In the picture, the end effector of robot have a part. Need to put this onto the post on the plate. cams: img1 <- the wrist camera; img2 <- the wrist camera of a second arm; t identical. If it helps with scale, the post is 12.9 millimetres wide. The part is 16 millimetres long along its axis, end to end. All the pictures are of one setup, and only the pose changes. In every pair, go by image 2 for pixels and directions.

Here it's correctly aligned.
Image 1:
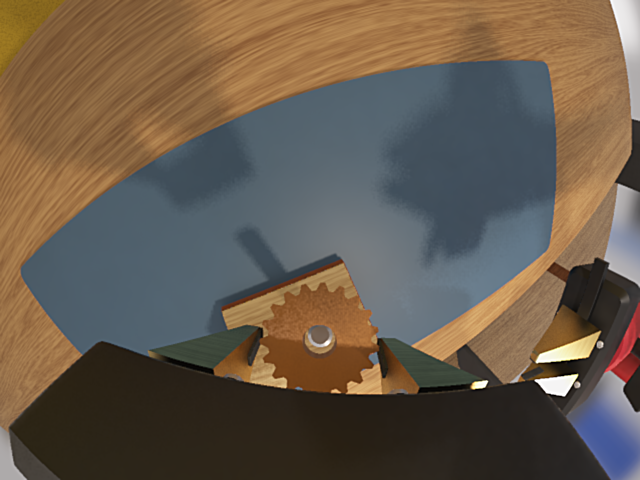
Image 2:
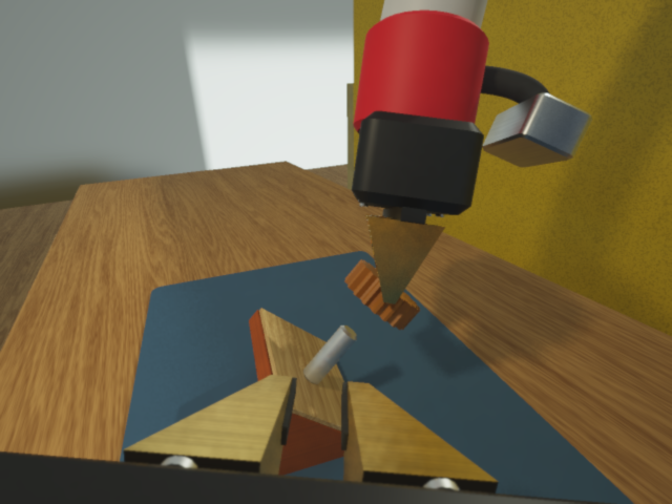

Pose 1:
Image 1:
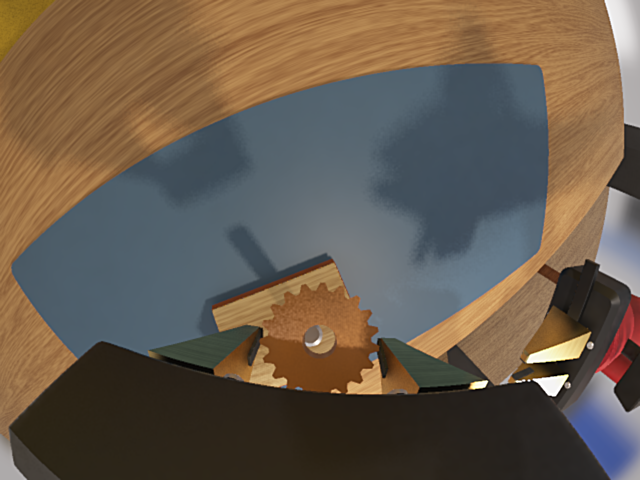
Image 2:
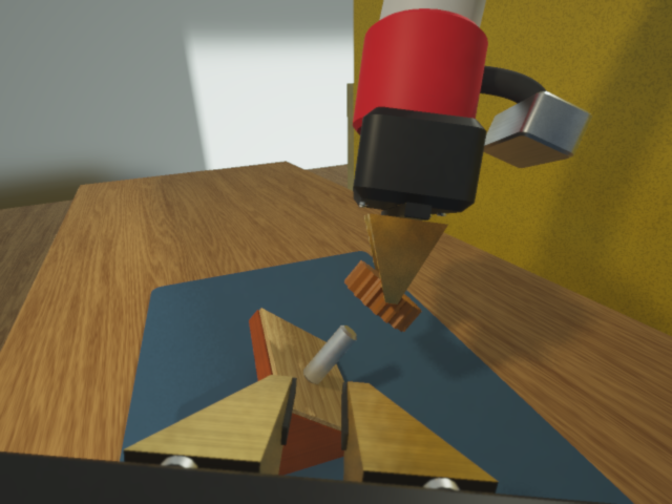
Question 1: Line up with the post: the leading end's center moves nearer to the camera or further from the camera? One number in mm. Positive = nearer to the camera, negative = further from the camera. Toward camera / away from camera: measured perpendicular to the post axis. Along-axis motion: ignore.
-4
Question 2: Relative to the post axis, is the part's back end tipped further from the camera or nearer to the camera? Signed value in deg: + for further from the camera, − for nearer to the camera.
2

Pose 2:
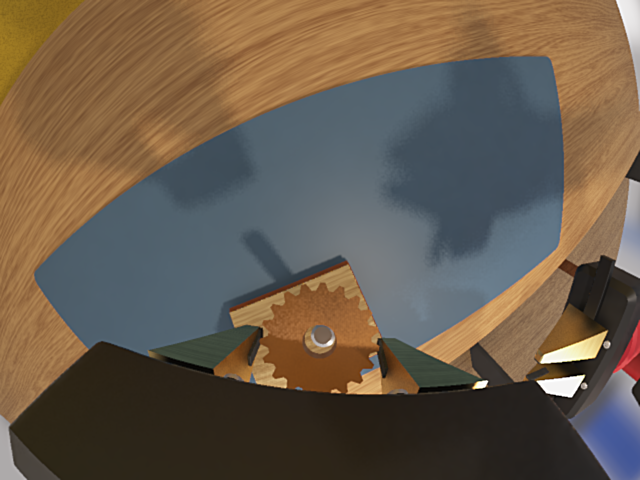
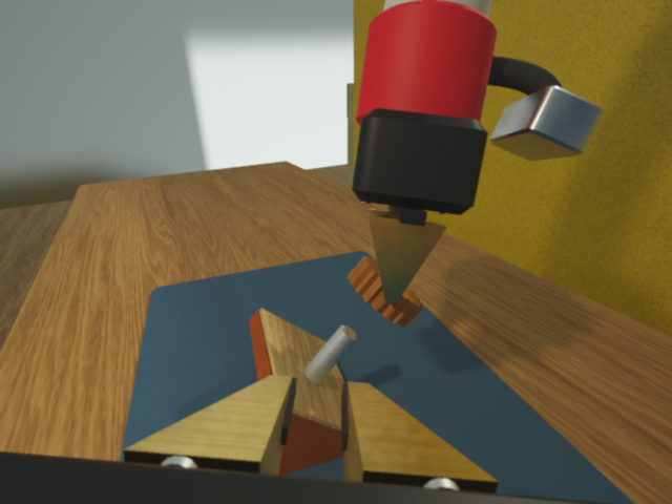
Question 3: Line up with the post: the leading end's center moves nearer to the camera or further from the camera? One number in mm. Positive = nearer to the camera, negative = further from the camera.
0
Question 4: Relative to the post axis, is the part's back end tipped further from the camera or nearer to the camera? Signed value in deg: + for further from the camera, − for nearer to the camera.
-3

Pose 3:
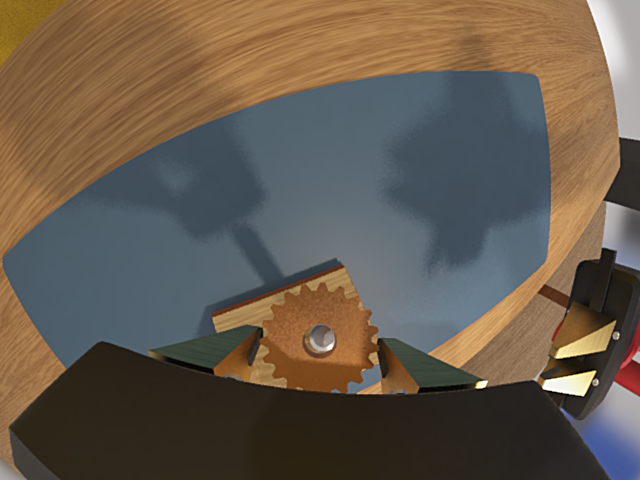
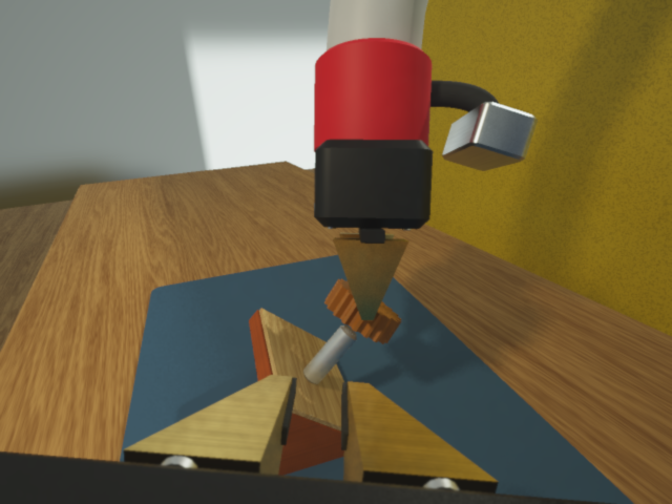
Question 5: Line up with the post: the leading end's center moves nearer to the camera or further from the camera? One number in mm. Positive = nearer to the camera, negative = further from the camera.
2
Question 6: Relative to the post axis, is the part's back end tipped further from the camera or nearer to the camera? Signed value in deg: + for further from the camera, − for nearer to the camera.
0

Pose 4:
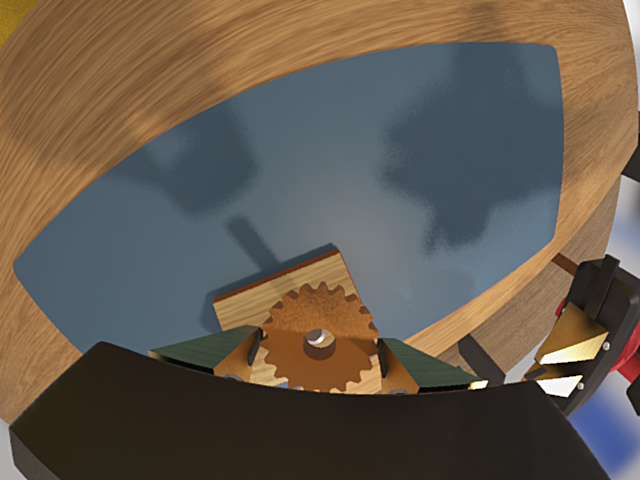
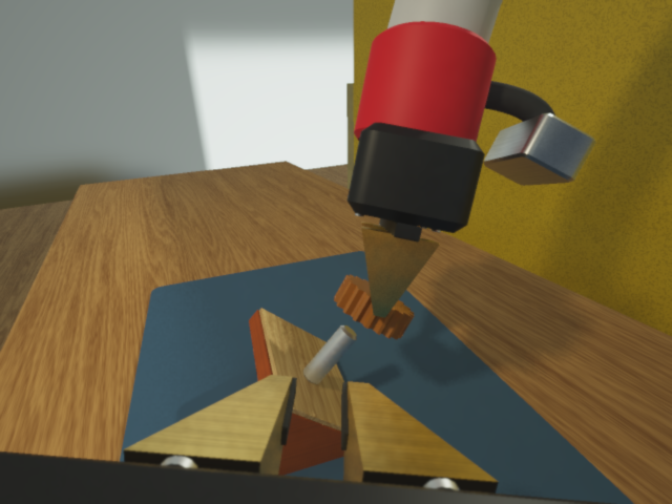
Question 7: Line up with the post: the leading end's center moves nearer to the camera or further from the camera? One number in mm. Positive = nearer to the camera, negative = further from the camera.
-4
